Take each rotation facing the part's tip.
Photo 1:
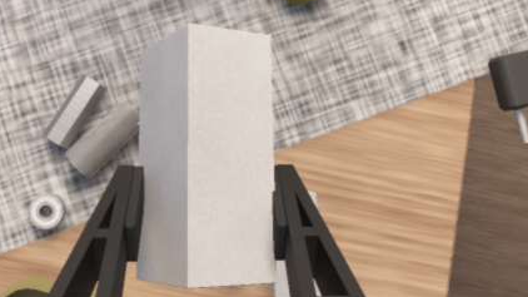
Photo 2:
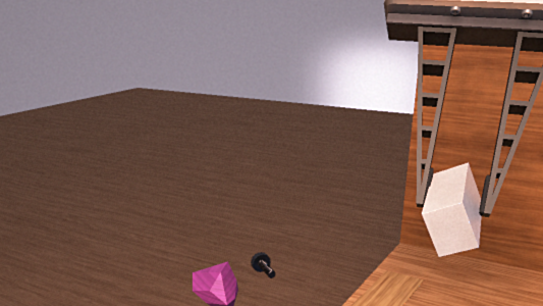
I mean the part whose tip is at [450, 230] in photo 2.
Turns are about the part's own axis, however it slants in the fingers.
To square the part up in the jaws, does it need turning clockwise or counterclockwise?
clockwise
